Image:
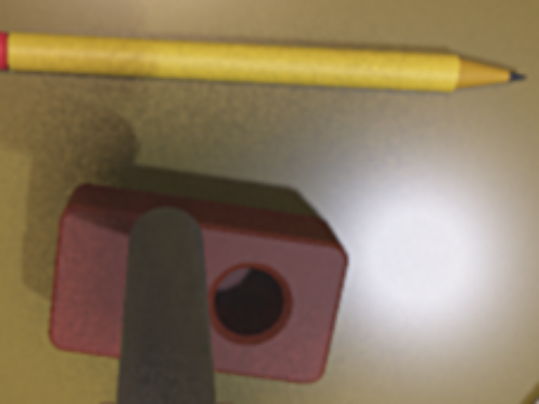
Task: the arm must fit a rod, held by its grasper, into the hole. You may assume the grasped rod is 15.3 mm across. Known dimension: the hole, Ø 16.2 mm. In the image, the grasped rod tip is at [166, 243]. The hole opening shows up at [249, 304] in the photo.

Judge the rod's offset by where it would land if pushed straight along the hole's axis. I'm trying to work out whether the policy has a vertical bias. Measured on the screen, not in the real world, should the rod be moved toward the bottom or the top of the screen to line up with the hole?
Bottom

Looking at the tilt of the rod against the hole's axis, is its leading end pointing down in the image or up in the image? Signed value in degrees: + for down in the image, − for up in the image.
-9

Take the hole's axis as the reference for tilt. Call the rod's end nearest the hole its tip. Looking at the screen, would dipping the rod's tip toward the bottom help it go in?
Yes

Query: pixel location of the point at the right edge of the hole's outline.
[285, 304]

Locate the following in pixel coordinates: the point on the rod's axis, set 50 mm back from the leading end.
[166, 362]

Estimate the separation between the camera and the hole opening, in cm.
23.2 cm

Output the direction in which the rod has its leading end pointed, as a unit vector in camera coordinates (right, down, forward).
[0.00, -0.55, 0.84]

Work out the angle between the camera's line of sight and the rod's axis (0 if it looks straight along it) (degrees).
22 degrees

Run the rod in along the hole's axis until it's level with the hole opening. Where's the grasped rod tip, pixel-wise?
[166, 224]
